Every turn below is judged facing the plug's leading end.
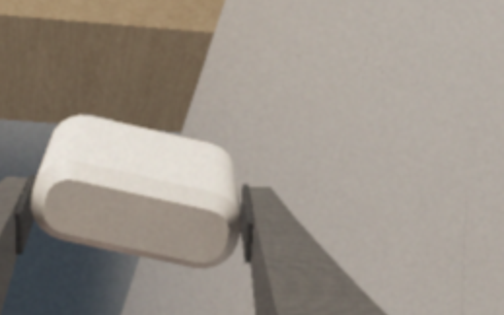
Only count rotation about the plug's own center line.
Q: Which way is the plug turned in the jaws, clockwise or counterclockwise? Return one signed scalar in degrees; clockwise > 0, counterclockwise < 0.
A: -11

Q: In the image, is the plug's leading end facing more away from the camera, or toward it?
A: Away

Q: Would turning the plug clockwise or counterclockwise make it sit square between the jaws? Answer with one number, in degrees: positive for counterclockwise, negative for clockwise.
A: -11
